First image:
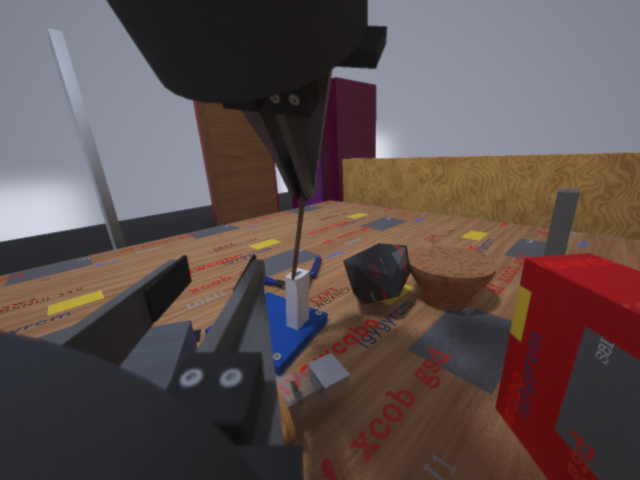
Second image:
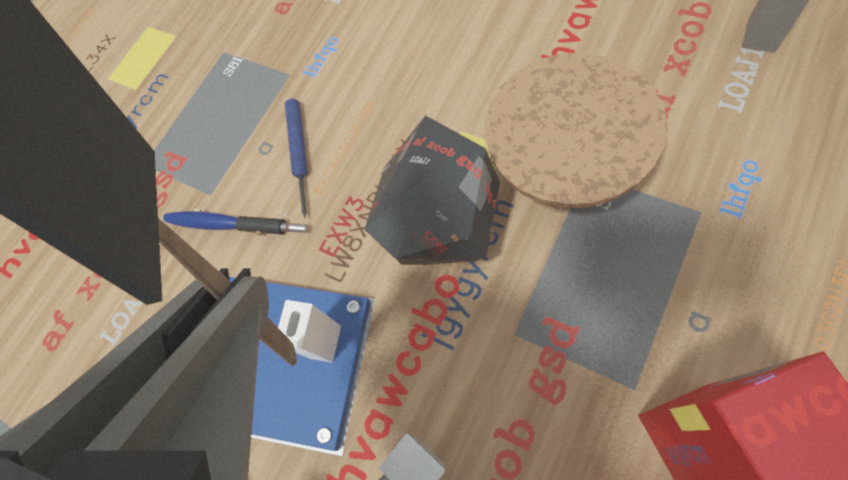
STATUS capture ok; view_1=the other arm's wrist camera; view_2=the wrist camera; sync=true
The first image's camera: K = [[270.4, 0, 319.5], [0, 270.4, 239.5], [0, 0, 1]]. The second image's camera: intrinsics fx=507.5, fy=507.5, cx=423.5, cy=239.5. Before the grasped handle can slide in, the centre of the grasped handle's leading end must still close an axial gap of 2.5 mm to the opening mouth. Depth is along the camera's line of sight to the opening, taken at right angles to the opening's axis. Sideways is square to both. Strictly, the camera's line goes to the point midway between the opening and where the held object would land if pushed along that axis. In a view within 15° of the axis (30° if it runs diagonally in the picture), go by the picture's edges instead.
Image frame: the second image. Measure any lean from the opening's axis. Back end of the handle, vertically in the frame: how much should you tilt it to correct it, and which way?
7°, down

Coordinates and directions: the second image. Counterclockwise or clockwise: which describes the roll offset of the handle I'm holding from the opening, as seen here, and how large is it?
Counterclockwise, 25°.

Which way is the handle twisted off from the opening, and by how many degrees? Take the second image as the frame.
Counterclockwise, 25°

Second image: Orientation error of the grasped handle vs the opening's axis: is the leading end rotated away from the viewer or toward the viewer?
Away

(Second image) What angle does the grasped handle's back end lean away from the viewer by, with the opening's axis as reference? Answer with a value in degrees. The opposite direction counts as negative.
-3

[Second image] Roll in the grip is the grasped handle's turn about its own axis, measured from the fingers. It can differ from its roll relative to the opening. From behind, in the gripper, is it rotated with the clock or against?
against

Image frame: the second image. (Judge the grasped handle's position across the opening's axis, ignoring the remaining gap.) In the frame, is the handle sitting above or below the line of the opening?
Below

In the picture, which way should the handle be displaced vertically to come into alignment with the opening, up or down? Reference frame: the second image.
Up

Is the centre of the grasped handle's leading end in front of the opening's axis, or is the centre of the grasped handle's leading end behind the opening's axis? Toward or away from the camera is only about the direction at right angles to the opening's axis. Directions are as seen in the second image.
In front

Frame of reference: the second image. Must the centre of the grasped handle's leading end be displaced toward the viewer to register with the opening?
No

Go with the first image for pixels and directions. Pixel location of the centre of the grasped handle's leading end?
[293, 279]

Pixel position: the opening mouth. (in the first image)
[297, 273]

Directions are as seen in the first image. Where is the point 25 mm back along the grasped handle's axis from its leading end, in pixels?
[297, 245]

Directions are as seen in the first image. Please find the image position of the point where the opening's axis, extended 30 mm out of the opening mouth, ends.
[297, 236]

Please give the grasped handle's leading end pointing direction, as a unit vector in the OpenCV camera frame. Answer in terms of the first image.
[-0.14, 0.94, 0.31]

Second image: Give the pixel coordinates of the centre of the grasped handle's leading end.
[294, 356]

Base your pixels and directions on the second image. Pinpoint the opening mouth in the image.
[293, 323]

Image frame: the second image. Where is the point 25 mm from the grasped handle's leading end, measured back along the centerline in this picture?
[275, 339]

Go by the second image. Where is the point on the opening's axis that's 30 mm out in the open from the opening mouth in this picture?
[261, 305]

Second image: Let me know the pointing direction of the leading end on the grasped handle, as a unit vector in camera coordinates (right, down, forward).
[0.00, 0.42, 0.91]

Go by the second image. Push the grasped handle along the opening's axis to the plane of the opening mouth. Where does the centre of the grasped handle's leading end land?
[296, 357]

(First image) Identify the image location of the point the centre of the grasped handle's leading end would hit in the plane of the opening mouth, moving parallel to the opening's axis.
[293, 282]

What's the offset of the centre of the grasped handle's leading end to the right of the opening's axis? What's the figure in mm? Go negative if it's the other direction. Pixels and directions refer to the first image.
-3

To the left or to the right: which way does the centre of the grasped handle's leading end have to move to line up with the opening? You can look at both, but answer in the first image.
Right

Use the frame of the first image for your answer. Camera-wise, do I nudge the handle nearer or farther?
farther

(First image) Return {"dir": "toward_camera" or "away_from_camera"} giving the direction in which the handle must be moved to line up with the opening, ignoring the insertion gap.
{"dir": "away_from_camera"}
